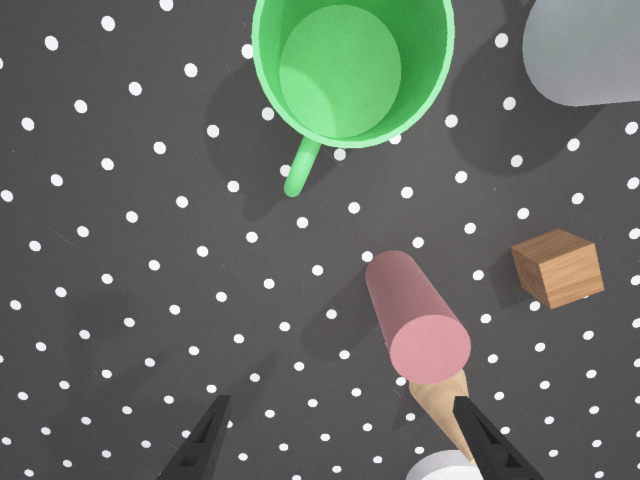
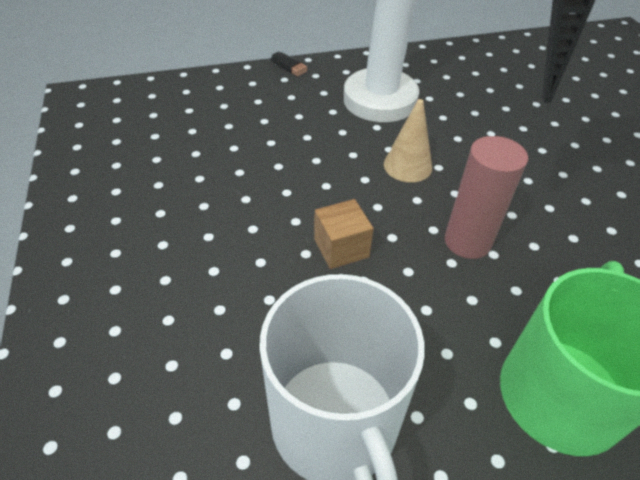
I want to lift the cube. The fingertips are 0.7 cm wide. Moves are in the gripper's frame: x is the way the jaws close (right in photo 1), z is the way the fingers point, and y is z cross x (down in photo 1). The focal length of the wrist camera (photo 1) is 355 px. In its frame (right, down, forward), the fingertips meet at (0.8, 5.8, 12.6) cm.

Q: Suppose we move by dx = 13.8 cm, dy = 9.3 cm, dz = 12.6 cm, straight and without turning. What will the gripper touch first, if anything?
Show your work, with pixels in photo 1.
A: Path of the gripper's tip: (342, 403) to (505, 383)
Height above the table: 16.4 cm to 3.8 cm
Nothing is in the way.
Answer: Nothing
